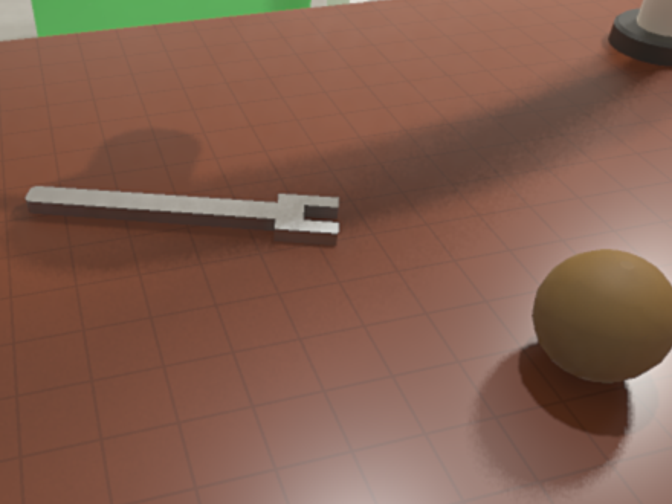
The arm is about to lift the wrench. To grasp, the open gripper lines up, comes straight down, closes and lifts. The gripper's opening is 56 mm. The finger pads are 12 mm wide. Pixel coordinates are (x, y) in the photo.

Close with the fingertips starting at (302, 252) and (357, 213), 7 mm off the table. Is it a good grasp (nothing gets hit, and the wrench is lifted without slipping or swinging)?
No.
